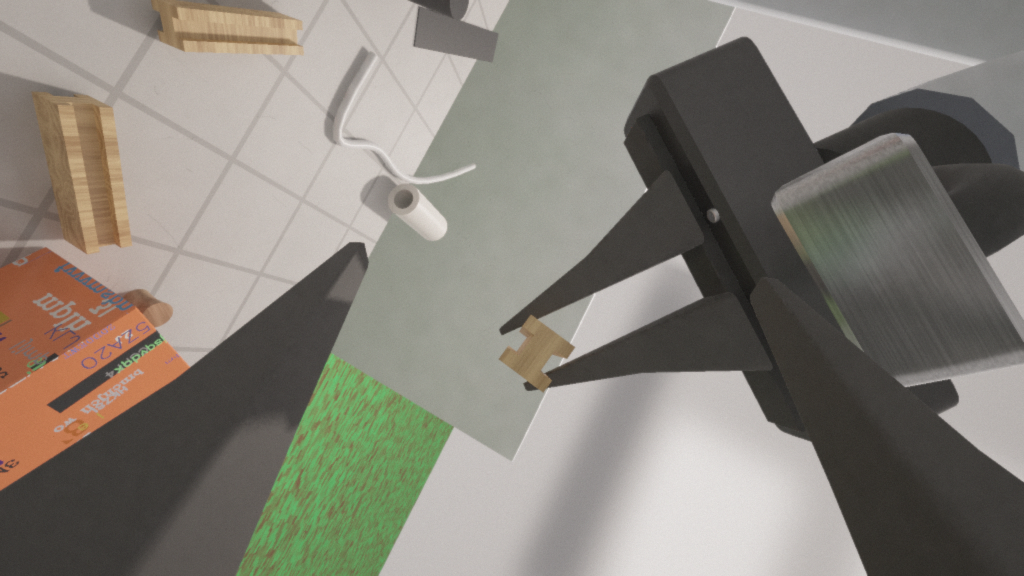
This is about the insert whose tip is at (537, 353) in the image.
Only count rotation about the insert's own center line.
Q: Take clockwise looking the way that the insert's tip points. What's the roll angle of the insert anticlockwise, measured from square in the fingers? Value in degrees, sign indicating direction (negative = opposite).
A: -29.3
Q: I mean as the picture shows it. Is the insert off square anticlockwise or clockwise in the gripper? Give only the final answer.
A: Anticlockwise
